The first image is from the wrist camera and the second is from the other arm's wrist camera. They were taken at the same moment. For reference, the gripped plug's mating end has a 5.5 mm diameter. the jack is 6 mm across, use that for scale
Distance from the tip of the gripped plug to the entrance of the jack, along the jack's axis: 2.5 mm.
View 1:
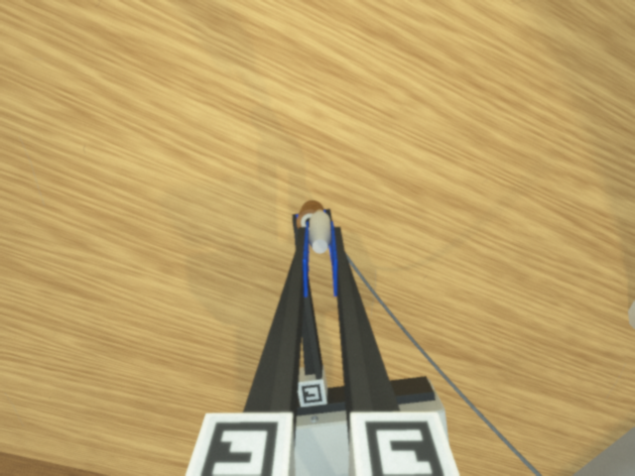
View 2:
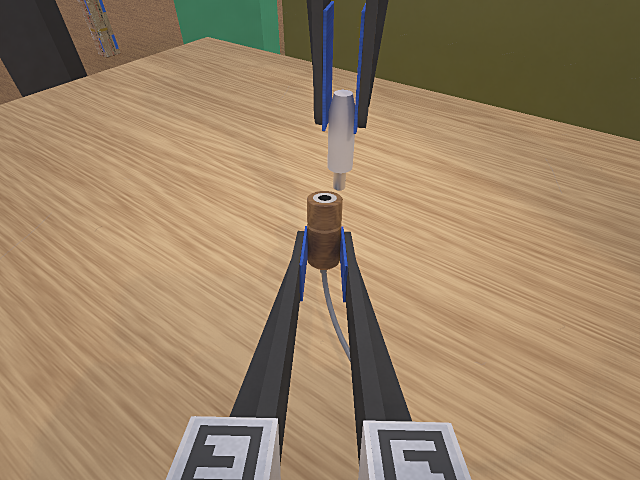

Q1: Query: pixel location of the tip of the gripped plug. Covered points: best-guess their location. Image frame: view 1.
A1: (319, 213)

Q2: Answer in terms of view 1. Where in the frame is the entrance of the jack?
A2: (310, 222)

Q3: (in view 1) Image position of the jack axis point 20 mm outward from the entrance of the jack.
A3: (308, 230)

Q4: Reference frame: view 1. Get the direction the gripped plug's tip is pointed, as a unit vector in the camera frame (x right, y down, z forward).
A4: [0.00, -0.41, 0.91]

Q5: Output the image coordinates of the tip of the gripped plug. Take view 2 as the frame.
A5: (339, 188)

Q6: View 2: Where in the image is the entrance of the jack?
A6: (324, 197)

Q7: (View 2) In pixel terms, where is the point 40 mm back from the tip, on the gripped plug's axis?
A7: (343, 97)

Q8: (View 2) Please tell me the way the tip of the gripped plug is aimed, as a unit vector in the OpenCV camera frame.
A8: [0.00, 0.75, 0.66]

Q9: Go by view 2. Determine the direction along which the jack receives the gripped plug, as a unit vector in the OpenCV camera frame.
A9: [-0.01, 0.85, 0.53]

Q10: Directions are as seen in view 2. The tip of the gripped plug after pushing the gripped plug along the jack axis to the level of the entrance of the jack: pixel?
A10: (338, 193)

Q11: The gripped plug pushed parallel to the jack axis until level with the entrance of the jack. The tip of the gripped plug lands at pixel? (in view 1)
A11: (319, 213)

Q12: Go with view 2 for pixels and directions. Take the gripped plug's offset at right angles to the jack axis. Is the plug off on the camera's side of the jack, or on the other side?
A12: the other side

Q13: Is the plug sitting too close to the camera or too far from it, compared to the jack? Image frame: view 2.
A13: Too far

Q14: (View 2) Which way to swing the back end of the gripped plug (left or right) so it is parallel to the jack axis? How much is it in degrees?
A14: 0 deg

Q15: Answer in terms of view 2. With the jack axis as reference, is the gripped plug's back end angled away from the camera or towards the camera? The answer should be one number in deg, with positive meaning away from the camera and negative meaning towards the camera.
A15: -10
